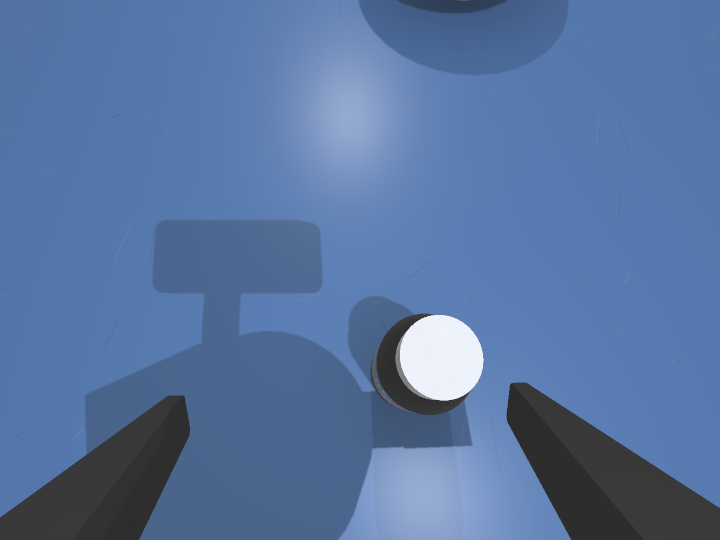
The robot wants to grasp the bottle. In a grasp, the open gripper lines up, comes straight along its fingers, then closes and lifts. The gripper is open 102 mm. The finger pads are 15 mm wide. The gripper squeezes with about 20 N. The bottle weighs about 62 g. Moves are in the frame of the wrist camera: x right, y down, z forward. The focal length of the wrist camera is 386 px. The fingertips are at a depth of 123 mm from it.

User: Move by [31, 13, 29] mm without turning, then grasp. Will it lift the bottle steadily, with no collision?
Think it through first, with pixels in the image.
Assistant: Open fingertips: [301, 418] and [558, 408]
Their height above the table: 53 mm
Way in: clear.
The fingers overlap it by 7 mm from their tips.
They meet a corner or a slope.
That's too steep for friction to hold.
Answer: No.

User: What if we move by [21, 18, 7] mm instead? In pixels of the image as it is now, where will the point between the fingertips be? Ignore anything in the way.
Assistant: [414, 453]

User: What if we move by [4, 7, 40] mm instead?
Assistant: [362, 389]

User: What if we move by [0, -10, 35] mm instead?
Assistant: [352, 350]

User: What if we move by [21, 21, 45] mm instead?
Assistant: [401, 417]

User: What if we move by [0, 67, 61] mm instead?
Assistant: [353, 502]

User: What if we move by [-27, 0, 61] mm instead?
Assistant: [297, 361]
